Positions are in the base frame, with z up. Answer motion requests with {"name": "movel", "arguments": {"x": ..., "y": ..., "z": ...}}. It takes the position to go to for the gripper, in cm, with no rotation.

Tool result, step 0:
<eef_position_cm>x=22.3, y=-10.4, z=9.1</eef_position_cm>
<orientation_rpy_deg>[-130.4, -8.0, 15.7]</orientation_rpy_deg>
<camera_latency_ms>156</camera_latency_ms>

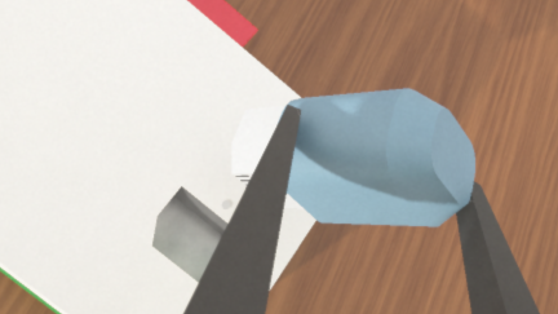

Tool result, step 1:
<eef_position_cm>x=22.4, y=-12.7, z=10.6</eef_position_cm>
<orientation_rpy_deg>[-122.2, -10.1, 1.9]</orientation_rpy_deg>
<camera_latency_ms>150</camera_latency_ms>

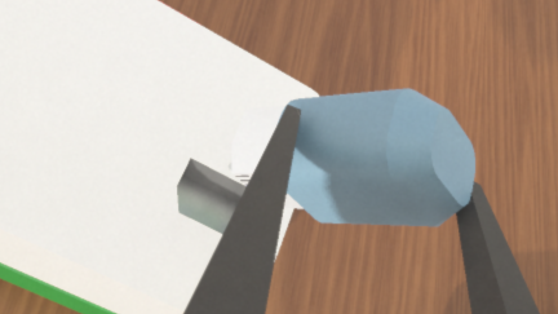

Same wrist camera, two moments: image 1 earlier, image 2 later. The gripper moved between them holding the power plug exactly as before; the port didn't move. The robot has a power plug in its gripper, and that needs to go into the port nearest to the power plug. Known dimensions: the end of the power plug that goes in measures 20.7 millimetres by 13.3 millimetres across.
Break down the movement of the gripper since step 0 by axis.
x=0.1, y=-2.3, z=1.5
